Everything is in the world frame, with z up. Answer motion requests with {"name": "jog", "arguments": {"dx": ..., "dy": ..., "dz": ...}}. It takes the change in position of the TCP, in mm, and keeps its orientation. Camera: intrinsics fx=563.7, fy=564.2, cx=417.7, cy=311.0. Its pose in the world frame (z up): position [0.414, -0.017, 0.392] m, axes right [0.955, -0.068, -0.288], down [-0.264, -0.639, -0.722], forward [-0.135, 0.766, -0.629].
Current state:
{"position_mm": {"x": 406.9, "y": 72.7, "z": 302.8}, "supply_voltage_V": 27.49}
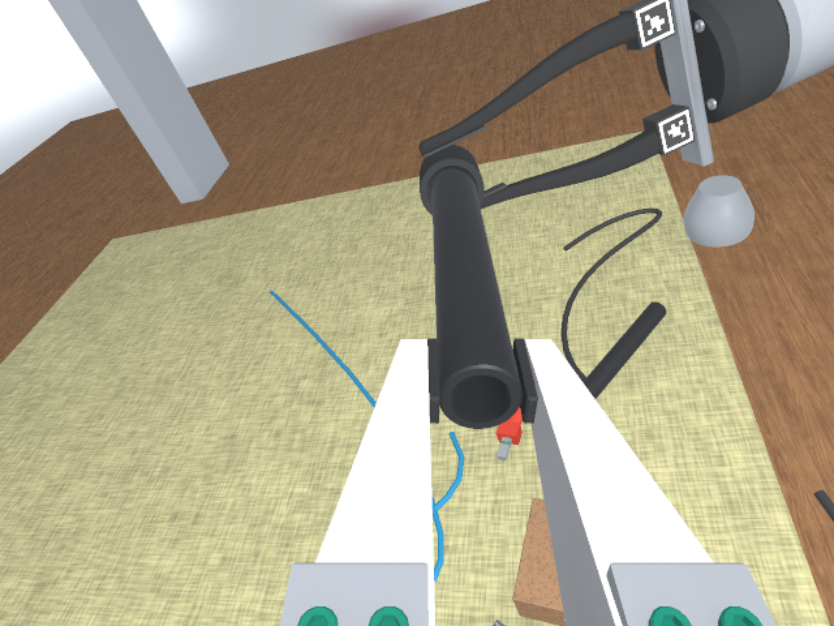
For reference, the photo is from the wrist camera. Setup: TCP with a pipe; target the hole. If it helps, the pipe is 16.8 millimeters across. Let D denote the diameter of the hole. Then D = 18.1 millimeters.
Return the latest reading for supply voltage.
27.49 V
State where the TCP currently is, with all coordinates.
{"x": 406.9, "y": 72.7, "z": 302.8}
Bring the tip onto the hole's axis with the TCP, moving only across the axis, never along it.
{"name": "jog", "arguments": {"dx": -1.4, "dy": -1.5, "dz": -7.7}}
